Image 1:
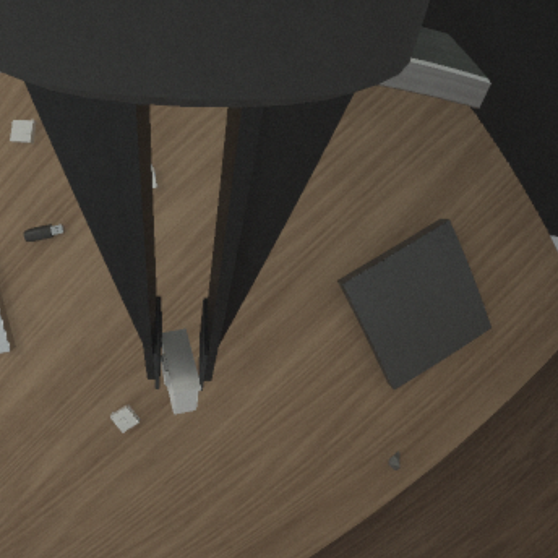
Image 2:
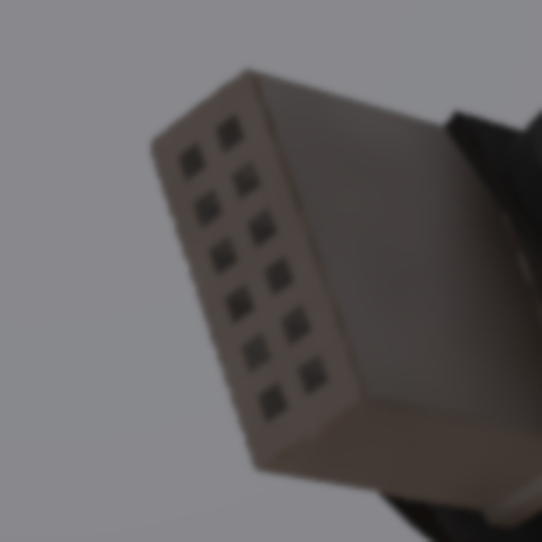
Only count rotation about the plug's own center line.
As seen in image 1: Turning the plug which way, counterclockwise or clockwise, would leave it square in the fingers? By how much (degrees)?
14.2° clockwise

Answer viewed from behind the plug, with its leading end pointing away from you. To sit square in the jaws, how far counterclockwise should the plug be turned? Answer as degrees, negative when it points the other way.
-14.2

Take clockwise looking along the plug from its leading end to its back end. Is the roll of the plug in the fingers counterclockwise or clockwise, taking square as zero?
Clockwise

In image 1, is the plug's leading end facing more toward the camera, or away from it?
Away
